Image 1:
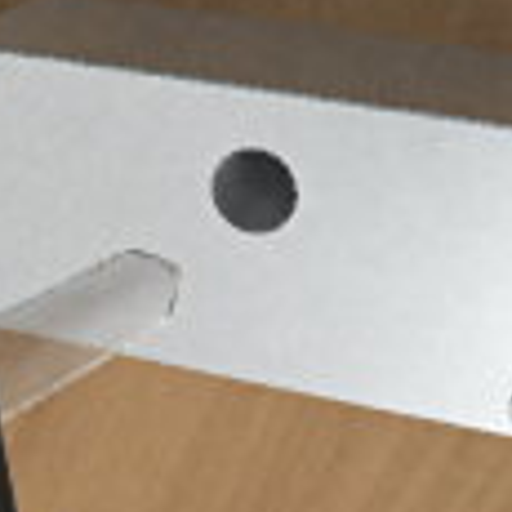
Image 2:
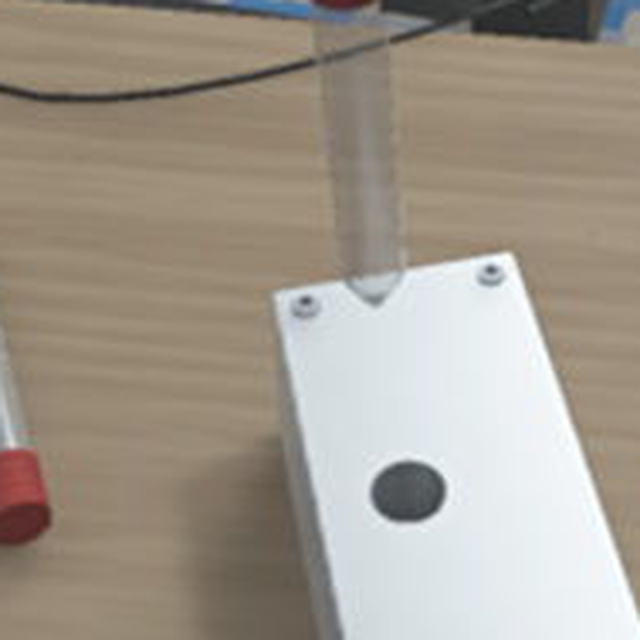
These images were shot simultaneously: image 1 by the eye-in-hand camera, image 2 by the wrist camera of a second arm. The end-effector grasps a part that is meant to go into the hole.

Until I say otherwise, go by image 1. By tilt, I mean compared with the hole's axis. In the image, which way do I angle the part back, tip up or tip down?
Tip up
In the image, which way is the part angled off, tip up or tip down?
Tip down
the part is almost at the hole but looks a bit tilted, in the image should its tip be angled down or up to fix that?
its tip should be angled up.
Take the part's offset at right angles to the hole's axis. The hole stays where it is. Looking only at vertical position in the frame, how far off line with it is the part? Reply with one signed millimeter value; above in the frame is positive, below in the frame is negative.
+5 mm
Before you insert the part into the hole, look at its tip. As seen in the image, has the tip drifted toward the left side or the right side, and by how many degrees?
The right side, 8 degrees
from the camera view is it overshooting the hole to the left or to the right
to the right
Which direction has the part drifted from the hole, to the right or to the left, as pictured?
It has drifted to the right.
